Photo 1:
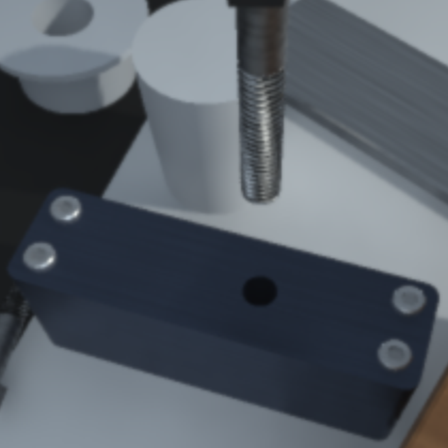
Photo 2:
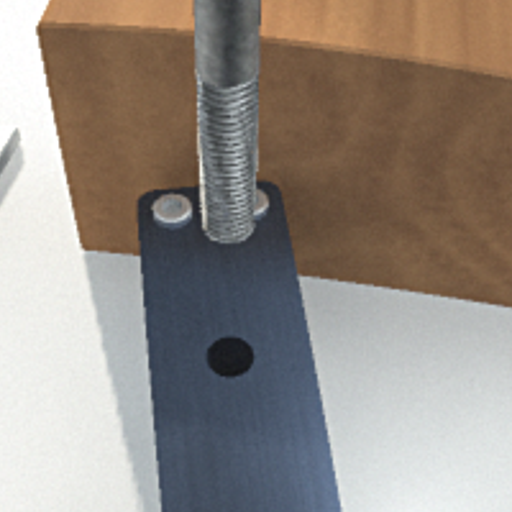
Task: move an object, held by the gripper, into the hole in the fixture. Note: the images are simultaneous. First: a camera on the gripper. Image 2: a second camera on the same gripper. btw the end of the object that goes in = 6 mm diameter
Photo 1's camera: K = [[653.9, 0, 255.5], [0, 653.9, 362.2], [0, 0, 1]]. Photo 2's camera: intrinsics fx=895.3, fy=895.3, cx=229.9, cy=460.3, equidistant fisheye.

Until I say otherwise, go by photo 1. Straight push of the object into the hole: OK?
Yes. It's lined up and straight, so guide it straight in.
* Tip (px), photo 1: (260, 190)
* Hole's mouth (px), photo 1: (259, 291)
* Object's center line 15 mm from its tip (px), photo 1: (261, 112)
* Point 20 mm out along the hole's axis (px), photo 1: (260, 225)
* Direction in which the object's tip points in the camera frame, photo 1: [0.00, 0.43, 0.90]
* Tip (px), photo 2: (228, 224)
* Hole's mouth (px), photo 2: (230, 356)
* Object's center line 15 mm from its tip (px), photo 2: (227, 128)
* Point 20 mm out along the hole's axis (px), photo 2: (229, 268)
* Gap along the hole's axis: 28 mm
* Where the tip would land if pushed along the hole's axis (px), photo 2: (229, 357)
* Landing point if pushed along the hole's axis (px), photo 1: (259, 290)
